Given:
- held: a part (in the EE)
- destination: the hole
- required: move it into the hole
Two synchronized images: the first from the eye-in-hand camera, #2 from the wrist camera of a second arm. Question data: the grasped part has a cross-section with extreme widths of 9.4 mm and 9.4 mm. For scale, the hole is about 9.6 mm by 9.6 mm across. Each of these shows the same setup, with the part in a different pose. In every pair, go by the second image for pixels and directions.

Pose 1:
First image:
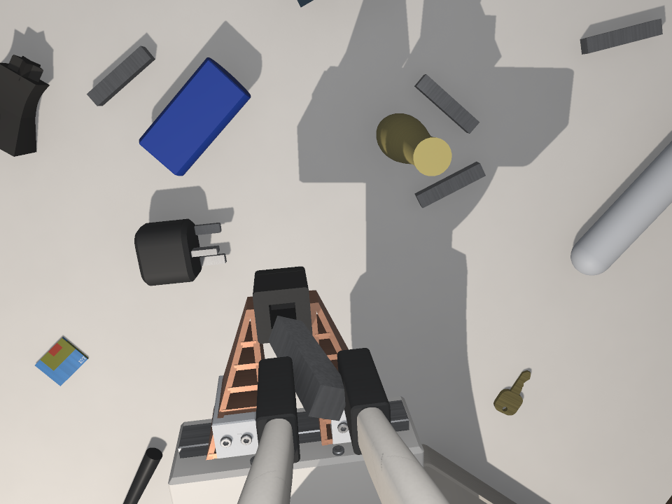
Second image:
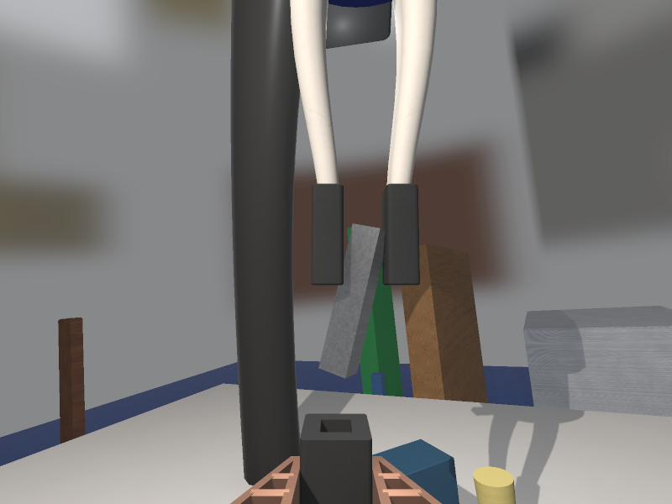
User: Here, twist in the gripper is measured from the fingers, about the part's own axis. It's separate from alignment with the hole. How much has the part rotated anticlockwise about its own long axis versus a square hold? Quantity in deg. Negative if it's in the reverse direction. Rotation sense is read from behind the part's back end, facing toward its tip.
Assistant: -25
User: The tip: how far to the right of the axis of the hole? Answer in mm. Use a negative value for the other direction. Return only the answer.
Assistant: 0.7
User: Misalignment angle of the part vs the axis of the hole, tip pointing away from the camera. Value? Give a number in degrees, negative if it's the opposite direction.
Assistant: 2
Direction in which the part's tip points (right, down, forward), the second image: [-0.23, 0.97, -0.04]

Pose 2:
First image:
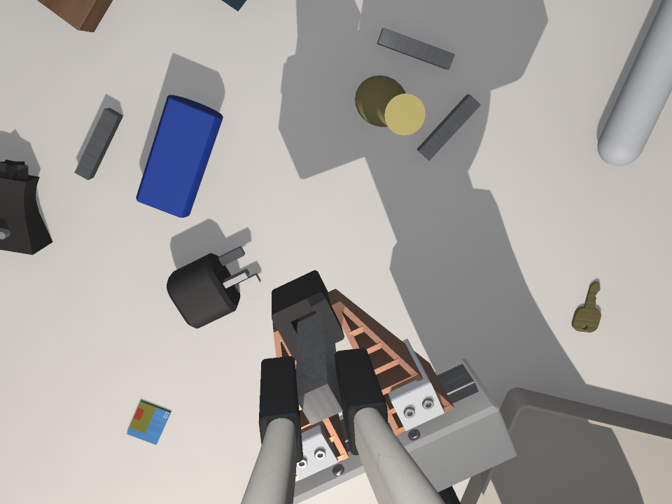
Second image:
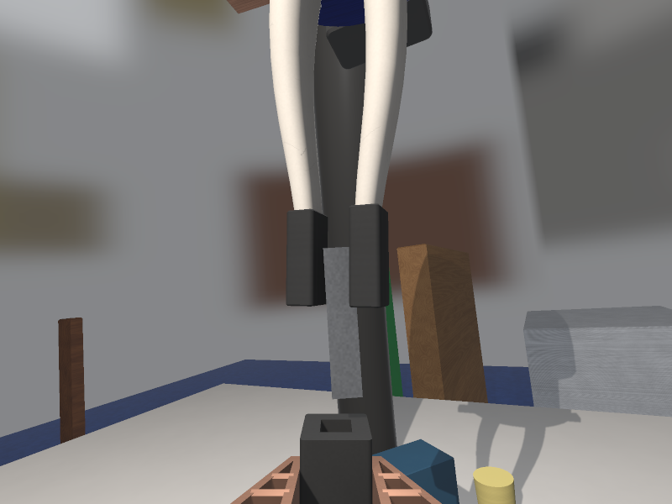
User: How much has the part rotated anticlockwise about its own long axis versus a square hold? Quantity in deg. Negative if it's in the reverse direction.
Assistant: 22
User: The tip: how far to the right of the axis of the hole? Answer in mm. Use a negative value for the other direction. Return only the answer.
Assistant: 3.4
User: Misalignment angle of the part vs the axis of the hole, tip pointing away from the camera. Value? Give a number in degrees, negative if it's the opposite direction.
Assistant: 0
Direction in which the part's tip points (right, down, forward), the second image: [0.06, 0.99, -0.08]

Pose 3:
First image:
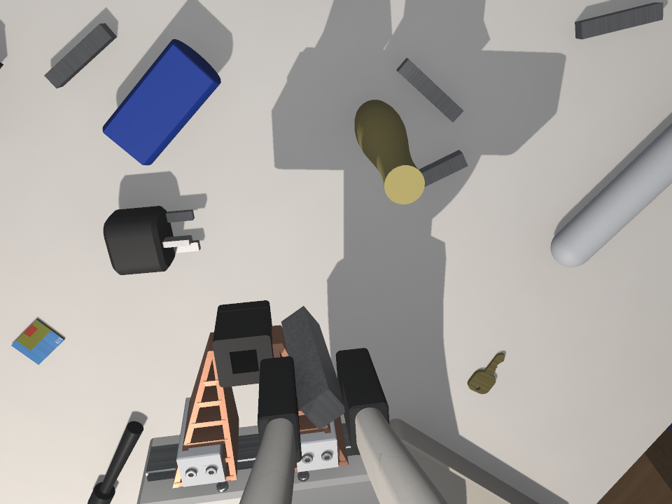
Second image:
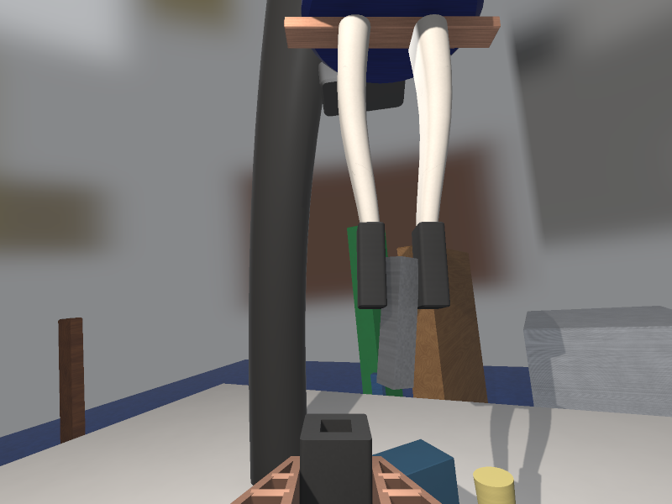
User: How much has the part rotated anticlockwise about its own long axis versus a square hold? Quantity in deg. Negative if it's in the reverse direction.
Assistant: 31
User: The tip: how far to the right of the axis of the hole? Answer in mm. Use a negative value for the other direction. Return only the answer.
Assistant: 19.7
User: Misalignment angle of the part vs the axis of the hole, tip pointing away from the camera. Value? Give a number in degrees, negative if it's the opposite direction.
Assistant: -1
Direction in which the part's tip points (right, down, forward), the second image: [-0.08, 0.99, -0.11]

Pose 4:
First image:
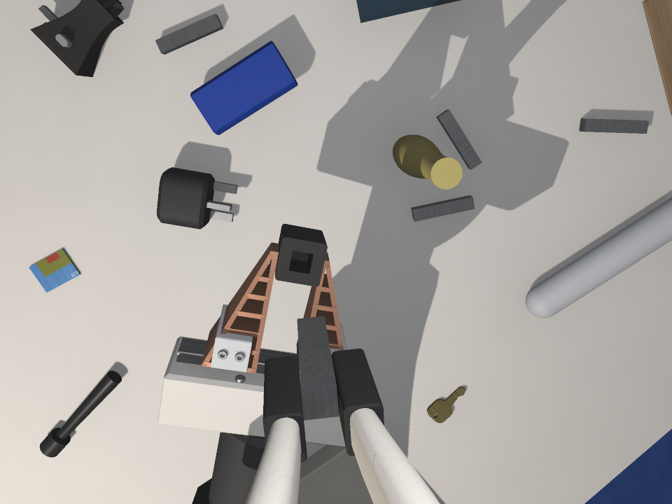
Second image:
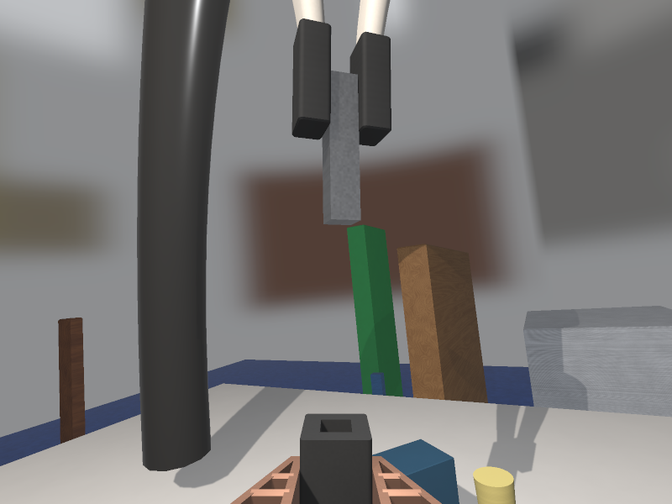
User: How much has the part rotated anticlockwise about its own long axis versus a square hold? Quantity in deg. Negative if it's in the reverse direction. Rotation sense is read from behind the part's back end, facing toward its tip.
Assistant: 0
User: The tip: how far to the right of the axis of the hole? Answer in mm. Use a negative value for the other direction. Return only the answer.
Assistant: 1.8
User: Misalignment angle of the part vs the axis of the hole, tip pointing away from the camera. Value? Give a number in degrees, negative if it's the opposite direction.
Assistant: 0
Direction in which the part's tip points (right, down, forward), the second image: [0.02, 1.00, -0.08]

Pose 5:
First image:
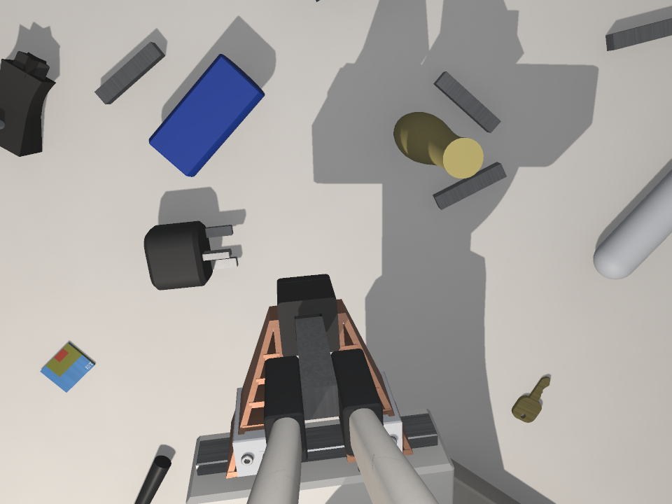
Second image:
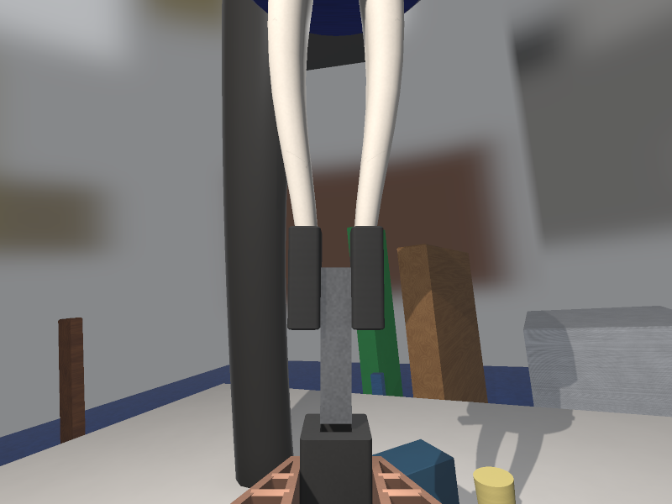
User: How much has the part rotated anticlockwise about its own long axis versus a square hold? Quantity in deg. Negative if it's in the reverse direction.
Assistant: 0
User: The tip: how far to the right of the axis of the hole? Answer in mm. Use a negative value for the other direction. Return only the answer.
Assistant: 0.0
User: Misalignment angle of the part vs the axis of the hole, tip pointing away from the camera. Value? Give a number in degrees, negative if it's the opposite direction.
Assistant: 0
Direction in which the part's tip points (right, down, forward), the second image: [0.00, 1.00, -0.09]
